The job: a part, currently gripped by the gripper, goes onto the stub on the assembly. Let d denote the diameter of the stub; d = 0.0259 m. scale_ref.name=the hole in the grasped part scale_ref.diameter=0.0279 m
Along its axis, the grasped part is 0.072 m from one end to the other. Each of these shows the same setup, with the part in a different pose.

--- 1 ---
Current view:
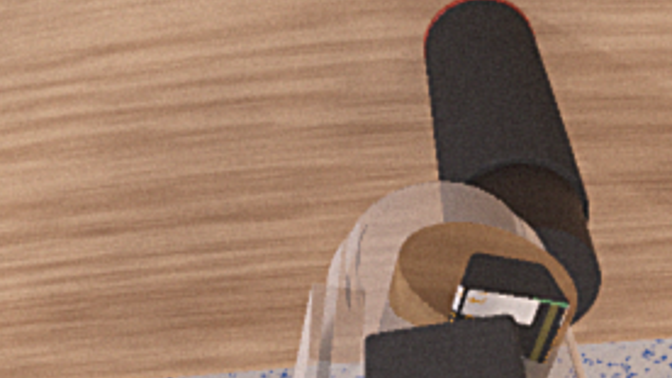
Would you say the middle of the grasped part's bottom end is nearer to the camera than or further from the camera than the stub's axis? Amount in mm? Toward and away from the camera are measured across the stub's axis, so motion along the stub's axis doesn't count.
Nearer, 13 mm
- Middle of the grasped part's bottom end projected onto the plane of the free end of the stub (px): [435, 243]
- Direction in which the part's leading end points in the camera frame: [-0.07, -0.70, 0.71]

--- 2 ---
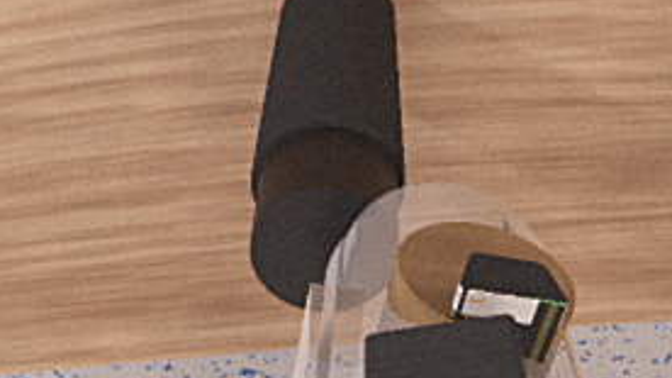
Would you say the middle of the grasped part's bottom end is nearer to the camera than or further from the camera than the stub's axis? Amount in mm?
Further, 2 mm
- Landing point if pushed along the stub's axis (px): [434, 256]
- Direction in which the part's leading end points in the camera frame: [-0.08, -0.70, 0.71]
